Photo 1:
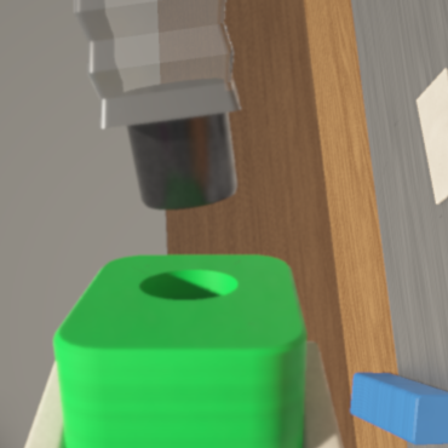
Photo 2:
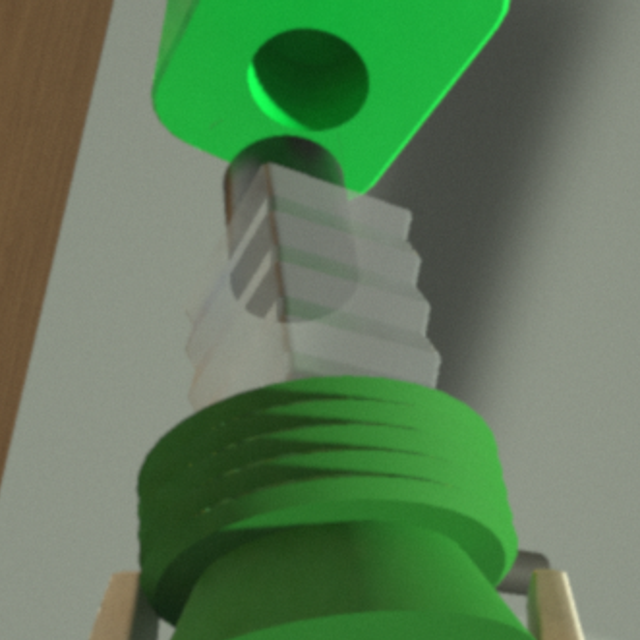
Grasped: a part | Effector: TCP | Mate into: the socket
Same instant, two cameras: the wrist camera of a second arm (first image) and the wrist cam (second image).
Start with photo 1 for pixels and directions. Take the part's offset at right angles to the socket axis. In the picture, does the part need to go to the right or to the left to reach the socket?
It needs to go to the left.
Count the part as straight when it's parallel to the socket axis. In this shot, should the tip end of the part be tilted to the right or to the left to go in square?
It should be tilted to the left.
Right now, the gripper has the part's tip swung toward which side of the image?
Right
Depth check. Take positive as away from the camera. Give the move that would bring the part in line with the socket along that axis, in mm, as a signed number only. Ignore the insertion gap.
-5.6
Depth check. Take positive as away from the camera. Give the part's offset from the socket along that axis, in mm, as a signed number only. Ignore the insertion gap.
+5.6
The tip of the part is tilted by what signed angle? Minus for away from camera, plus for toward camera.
-4°
